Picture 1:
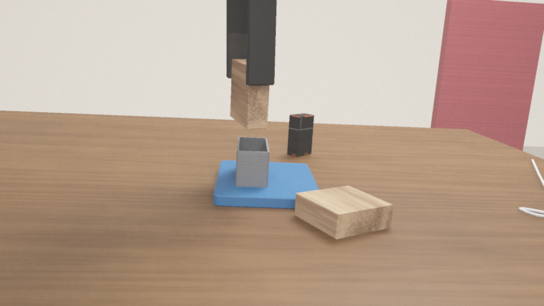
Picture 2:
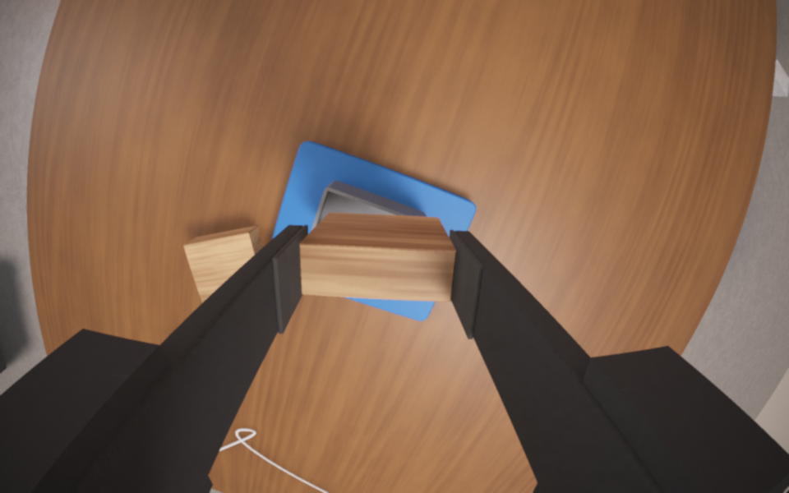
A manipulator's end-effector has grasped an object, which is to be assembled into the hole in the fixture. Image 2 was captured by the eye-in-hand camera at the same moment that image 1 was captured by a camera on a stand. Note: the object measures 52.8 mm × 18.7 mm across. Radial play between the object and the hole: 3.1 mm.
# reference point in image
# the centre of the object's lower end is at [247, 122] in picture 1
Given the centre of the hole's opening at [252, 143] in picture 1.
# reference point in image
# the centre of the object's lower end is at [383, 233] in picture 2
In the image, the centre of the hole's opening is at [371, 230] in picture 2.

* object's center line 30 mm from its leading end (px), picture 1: [249, 90]
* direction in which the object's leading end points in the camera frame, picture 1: [-0.06, 0.96, 0.28]
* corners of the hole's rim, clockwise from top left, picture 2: [327, 190], [430, 227], [413, 267], [313, 233]
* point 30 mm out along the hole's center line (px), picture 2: [370, 247]
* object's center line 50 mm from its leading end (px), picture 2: [376, 269]
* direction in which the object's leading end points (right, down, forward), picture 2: [0.01, -0.28, 0.96]
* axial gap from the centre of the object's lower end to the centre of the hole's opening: 19.2 mm
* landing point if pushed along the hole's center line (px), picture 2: [382, 223]
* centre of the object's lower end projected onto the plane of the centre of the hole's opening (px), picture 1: [246, 142]
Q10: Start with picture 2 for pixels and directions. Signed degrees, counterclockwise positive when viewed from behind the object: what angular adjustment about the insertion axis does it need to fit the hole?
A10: -18
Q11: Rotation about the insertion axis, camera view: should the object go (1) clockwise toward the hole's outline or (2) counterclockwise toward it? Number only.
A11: 1
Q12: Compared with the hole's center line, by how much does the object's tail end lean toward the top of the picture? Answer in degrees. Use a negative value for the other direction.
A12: +1
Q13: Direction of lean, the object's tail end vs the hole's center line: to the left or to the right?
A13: left
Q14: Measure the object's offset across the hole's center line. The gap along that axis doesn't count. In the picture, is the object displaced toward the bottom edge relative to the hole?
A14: No
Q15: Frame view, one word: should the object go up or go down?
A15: down
